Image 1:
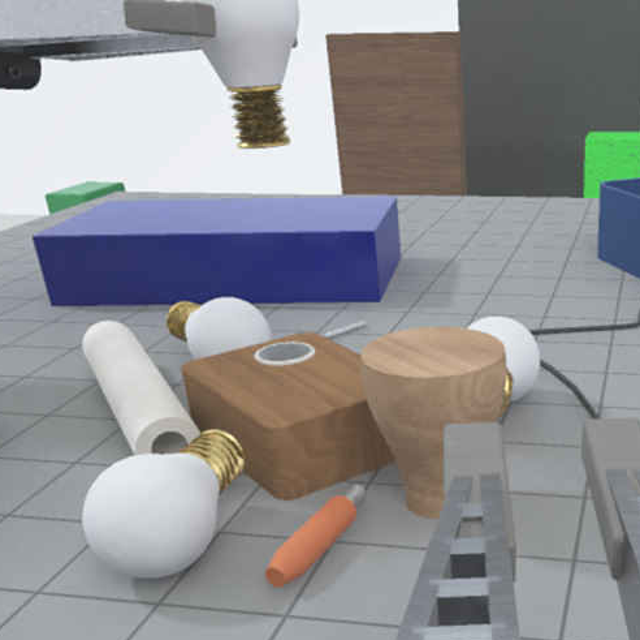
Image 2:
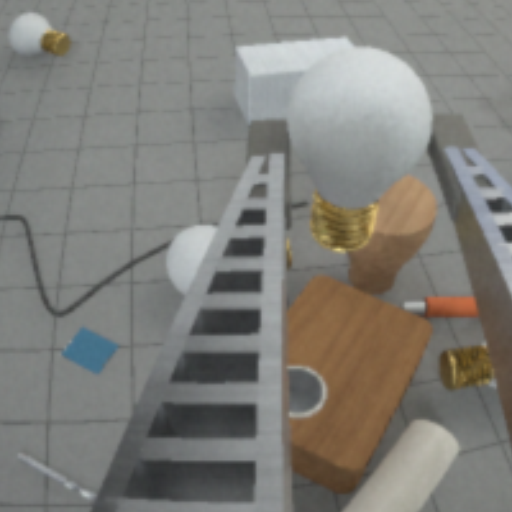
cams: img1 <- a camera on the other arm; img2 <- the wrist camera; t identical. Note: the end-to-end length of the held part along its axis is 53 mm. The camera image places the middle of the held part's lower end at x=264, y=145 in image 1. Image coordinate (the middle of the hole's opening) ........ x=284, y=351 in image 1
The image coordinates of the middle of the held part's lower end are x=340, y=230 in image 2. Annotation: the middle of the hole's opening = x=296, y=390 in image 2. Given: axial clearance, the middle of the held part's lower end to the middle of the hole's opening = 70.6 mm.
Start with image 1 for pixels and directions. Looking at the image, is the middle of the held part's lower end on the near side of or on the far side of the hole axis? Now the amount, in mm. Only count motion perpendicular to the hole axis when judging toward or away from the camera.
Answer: 11.4 mm to the near side
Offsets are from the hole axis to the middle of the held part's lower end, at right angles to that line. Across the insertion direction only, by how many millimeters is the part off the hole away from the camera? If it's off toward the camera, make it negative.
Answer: -11.4 mm
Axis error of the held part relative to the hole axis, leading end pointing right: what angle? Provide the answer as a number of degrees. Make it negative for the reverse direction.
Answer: 2
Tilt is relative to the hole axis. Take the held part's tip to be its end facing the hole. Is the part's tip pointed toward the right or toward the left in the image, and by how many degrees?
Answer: Toward the right, 2°
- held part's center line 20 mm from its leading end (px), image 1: x=252, y=73
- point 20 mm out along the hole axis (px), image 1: x=276, y=297
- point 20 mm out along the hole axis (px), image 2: x=300, y=360
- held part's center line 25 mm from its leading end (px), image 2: x=352, y=159
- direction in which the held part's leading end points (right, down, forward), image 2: [-0.11, 0.77, 0.63]
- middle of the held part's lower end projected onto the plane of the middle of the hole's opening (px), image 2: x=317, y=368
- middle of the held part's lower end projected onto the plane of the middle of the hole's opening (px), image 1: x=295, y=362
